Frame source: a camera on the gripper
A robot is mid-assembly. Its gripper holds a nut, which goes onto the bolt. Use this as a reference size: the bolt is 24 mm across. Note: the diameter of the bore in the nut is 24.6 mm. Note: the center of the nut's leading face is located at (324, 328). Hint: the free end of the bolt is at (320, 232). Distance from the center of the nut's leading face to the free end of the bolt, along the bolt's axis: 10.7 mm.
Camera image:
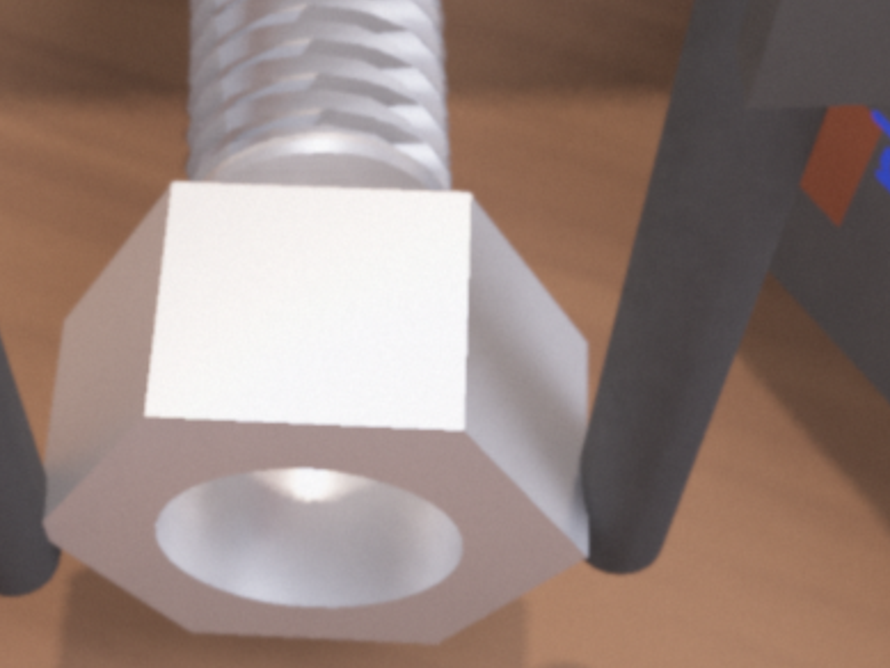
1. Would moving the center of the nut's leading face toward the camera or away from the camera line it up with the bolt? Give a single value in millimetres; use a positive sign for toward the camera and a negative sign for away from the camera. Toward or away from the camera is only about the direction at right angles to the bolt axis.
-0.9

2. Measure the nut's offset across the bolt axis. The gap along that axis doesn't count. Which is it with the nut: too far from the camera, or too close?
Too close to the camera, 0.9 mm.

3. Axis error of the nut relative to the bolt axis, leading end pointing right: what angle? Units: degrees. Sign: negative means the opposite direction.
4

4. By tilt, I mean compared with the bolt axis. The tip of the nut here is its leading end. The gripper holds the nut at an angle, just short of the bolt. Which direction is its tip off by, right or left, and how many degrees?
Right, 4 degrees

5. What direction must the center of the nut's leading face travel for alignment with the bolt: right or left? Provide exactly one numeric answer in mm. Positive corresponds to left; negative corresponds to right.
0.2

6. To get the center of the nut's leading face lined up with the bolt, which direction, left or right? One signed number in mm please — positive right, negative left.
-0.2

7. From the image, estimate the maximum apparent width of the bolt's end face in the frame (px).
246

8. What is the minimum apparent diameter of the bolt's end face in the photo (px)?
151

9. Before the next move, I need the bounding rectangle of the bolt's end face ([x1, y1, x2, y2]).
[197, 151, 443, 302]

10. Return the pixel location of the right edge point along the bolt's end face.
(443, 229)

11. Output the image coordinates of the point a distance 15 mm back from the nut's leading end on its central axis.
(313, 484)

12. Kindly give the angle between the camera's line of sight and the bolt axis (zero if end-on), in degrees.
53

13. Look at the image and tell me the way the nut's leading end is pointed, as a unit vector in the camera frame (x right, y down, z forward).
[0.06, -0.91, 0.41]

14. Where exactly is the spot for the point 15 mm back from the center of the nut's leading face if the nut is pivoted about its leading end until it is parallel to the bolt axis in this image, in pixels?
(326, 484)

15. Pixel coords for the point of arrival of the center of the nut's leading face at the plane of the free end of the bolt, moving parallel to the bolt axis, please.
(322, 225)
